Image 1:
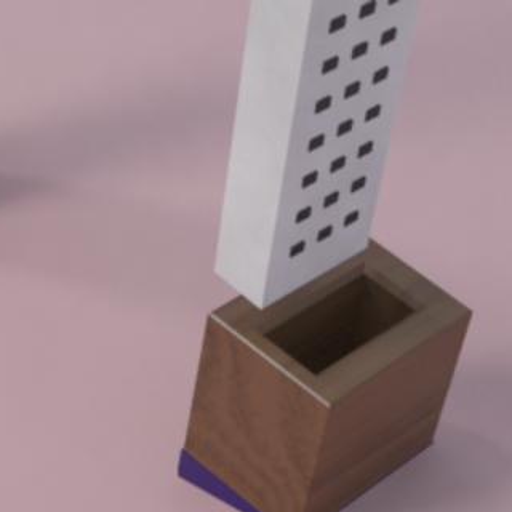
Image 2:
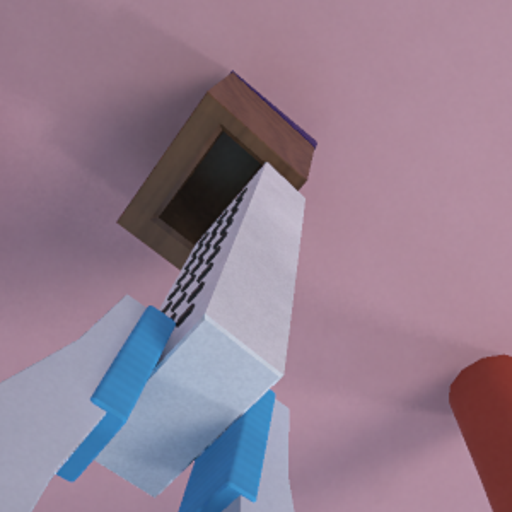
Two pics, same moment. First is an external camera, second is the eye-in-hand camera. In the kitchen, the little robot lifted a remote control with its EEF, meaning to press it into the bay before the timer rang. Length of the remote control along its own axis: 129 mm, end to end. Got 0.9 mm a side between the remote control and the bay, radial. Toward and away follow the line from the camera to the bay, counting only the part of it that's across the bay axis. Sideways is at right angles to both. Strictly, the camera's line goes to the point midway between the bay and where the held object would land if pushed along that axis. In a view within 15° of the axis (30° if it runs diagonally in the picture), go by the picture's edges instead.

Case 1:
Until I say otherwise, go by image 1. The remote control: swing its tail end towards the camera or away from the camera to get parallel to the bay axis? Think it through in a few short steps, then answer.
If it were straight, the remote control would be seen about 50° from end-on
It's seen about 48° from end-on
Its tail end leans 50 - 48 = 2° towards the camera, so its tip points away from the camera
Answer: Away

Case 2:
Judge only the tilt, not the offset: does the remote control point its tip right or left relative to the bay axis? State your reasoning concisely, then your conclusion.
Tip at (291, 260)
50 mm back along its center line: (316, 117)
If it were straight, that would be at (323, 114)
The difference has a component of 5.3 px left
At about 3.89 px/mm, that's 5.3 / 3.89 = 1.4 mm
Its tail end leans asin(1.4 / 50) = 2° that way, so its tip points right
Answer: Right

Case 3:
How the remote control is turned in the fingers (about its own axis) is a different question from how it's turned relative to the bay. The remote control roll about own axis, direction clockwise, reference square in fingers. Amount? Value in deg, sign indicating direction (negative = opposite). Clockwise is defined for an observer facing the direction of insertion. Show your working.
Across its tip, its midline runs from (270, 243) to (313, 278)
Square in the fingers, that would run from (269, 244) to (314, 277)
So it's rolled about 2° clockwise
Answer: 2

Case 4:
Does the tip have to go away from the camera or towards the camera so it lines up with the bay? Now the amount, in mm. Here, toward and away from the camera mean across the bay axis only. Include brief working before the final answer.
Image 1: tip at (291, 260), bay at (341, 317)
Image 2: tip at (249, 221), bay at (209, 194)
Let g be the gap along the axis, d the offset away from image 1's camera, and s the offset to the right in image 1
s ≈ -17.2 mm
In image 1 it looks 11.9 mm out along the axis: 0.75 g + 0.66 d + 0.01 s = 11.9
In image 2 it looks -0.7 mm out along the axis: 0.34 g + 0.81 d + 0.47 s = -0.7
Solving: g = 12.8 mm, d = 3.7 mm
Answer: Towards, 3.7 mm

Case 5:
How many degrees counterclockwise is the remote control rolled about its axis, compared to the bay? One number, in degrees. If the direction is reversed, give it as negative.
-2
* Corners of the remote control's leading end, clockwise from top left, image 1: (217, 273), (320, 215), (363, 248), (260, 308)
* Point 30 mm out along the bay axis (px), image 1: (362, 236)
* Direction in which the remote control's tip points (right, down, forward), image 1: [-0.16, 0.68, 0.72]
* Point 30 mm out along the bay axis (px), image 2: (192, 220)
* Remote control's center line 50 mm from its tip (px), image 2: (231, 270)
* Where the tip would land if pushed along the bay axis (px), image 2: (254, 211)
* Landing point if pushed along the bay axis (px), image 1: (284, 294)

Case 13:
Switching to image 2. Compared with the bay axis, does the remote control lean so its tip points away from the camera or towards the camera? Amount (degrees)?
Away, 3°

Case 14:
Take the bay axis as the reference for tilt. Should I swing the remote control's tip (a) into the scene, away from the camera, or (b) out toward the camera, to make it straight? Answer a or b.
b

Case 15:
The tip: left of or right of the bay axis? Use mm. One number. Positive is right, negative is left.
17.2

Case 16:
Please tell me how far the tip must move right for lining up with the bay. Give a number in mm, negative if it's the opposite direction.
-17.2
